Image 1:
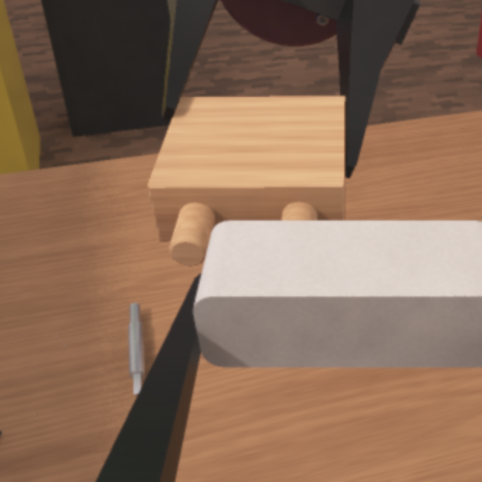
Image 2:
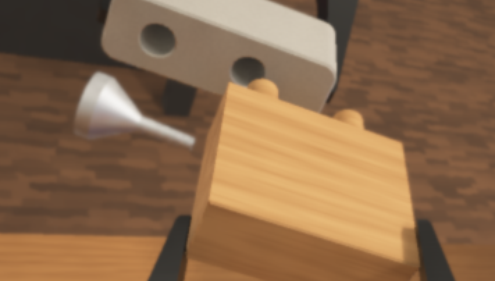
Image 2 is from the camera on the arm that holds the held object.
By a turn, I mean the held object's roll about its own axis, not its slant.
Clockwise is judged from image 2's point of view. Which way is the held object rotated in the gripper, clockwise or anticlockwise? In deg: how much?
Clockwise, 22 degrees

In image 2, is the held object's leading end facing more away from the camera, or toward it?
Away

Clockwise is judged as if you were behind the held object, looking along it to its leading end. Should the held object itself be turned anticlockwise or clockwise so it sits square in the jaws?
Anticlockwise

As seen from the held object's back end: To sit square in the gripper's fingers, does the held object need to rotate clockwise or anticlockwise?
Anticlockwise

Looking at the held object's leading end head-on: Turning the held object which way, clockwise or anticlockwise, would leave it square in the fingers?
Clockwise
